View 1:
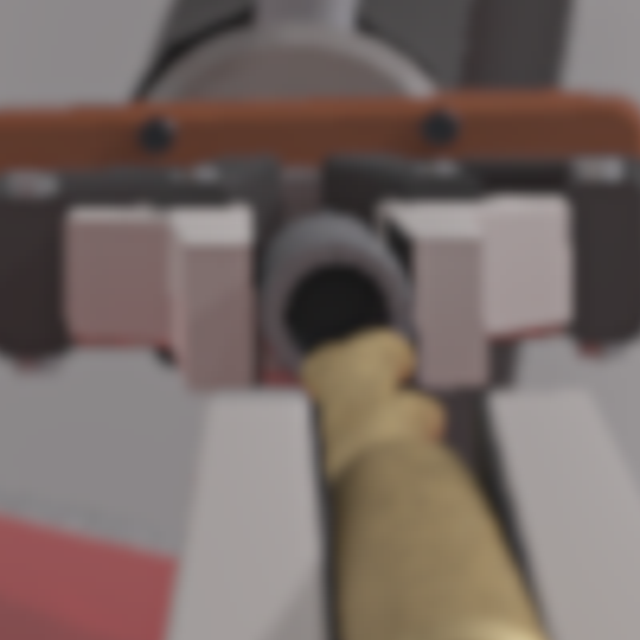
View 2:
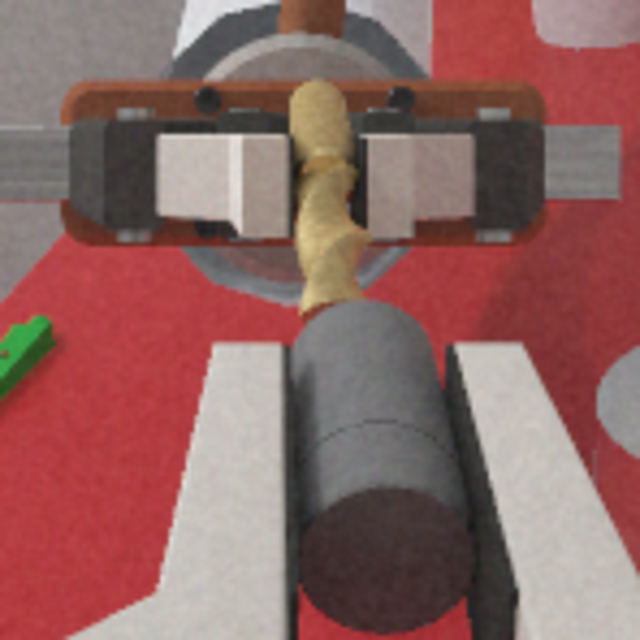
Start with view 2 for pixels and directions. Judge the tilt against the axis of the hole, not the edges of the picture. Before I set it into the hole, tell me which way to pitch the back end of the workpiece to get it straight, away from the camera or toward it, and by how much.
Toward the camera by 3°
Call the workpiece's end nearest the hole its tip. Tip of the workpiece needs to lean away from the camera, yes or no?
Yes
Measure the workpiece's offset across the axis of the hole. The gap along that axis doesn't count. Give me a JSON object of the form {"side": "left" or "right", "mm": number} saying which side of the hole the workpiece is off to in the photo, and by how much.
{"side": "left", "mm": 1.1}
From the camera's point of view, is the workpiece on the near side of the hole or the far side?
The far side.
